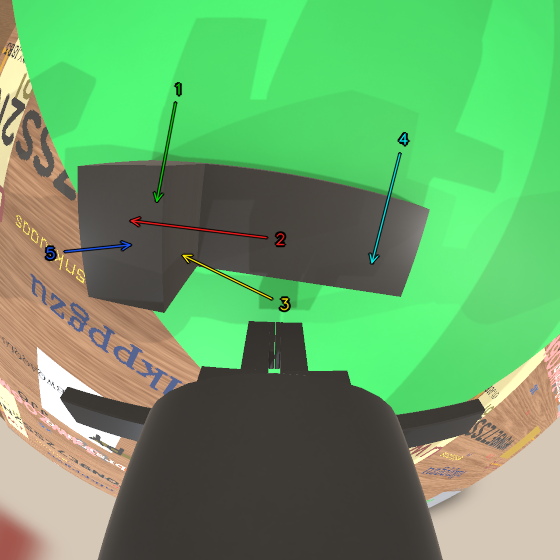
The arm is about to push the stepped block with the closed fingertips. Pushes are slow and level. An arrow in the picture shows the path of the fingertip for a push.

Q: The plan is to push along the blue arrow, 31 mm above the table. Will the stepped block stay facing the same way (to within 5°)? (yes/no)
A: yes

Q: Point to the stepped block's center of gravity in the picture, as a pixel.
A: (229, 223)
